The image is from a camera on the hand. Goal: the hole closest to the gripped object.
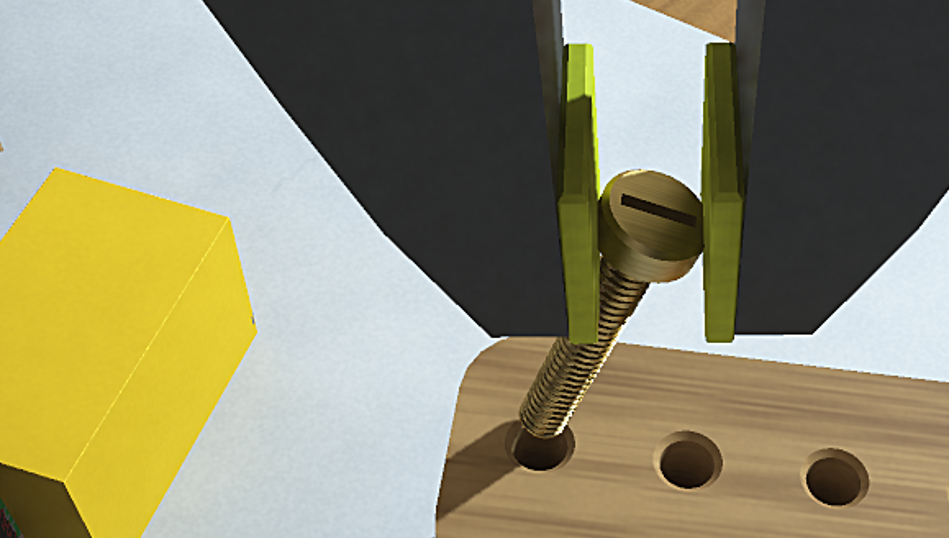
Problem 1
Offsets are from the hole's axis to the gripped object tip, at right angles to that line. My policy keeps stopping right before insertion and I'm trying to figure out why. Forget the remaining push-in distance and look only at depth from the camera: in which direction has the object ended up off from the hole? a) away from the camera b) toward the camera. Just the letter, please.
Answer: a

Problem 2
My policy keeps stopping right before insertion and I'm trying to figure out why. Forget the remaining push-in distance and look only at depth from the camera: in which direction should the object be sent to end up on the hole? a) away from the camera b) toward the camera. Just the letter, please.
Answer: b

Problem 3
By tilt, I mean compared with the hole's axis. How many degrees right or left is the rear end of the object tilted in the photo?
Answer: 15° right.
